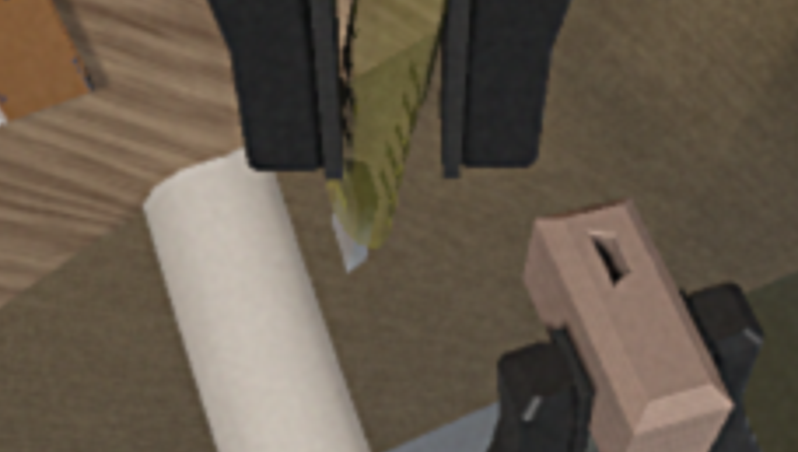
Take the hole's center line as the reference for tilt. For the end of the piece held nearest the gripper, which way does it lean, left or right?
right
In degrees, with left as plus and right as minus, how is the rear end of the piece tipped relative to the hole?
-6°
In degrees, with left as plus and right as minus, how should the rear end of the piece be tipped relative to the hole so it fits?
+6°
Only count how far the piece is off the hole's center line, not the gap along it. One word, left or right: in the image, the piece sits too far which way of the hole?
left
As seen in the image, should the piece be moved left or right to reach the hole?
Right
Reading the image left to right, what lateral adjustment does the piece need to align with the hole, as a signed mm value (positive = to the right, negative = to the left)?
+30.1 mm
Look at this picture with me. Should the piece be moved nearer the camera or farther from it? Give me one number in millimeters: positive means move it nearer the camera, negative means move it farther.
-9.3 mm
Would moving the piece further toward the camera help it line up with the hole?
No
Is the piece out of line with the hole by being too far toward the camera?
Yes
